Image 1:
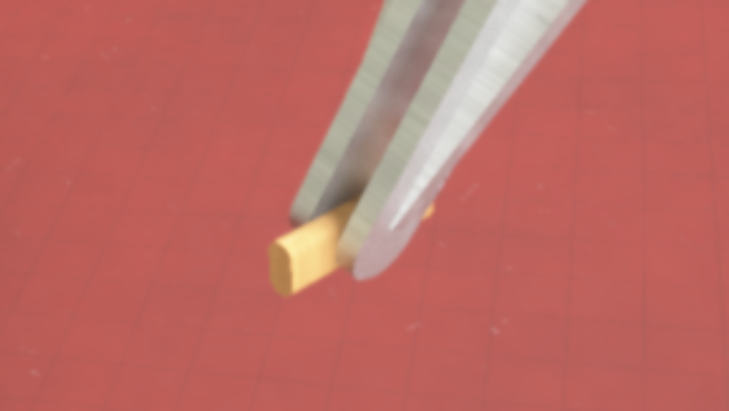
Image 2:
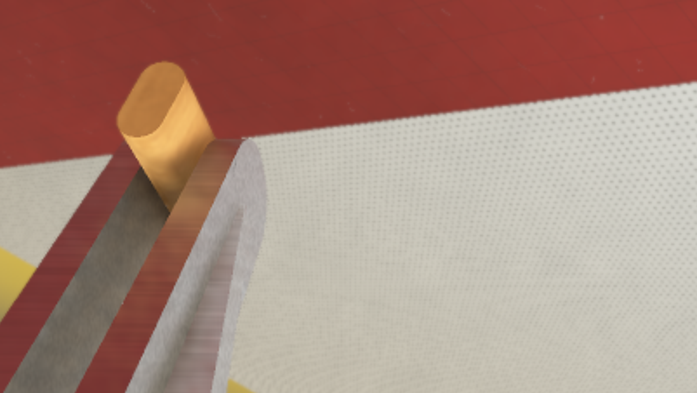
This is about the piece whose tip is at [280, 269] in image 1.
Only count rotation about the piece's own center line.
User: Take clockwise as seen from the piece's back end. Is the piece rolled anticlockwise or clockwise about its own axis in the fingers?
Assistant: clockwise

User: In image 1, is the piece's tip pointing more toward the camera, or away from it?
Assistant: toward
